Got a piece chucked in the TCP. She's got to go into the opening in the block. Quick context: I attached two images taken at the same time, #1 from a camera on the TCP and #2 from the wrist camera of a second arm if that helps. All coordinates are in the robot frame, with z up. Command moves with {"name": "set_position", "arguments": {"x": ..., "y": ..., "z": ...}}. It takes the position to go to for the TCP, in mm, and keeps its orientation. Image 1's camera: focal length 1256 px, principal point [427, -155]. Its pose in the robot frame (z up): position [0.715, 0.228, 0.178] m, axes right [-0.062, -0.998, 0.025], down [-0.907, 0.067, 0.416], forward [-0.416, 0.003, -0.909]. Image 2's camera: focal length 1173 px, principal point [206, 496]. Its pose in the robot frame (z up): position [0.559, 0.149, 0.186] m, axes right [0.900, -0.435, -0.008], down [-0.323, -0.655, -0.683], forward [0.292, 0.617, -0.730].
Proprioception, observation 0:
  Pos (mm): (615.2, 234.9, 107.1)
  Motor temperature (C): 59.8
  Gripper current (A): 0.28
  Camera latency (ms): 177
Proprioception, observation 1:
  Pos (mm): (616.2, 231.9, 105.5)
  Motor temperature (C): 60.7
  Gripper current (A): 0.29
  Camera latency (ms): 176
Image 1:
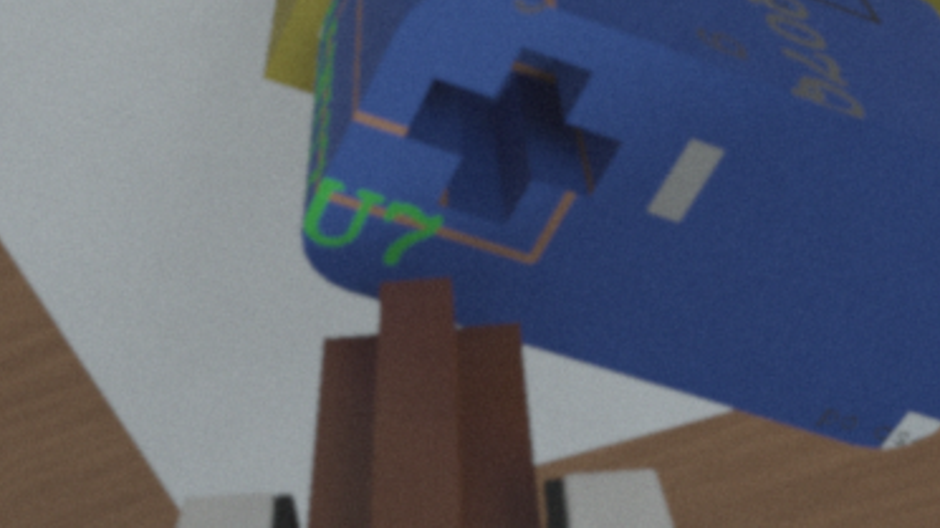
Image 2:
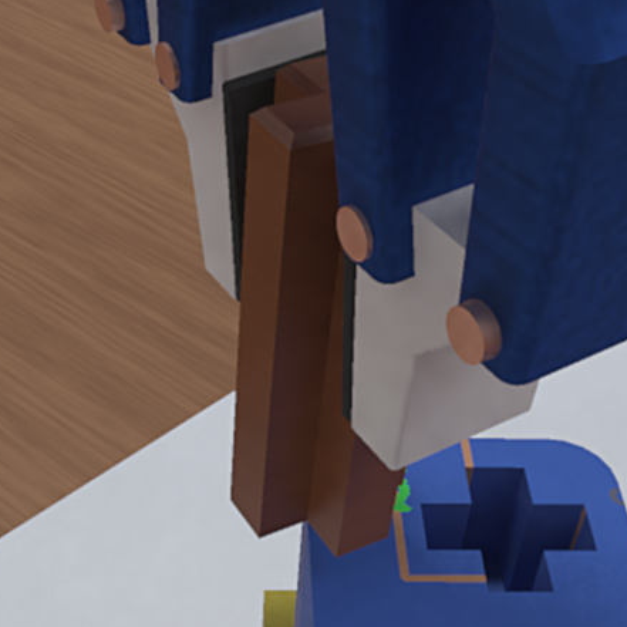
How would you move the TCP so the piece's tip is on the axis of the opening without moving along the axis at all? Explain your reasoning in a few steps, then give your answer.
Now at (616.2, 231.9, 105.5)
Move by (21.9, -10.5, 0.0)
x: 616.2 + 21.9 = 638.1
y: 231.9 - 10.5 = 221.4
z: 105.5 + 0.0 = 105.5
Final answer: {"name": "set_position", "arguments": {"x": 638.1, "y": 221.4, "z": 105.5}}
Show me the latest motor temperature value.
60.7 C
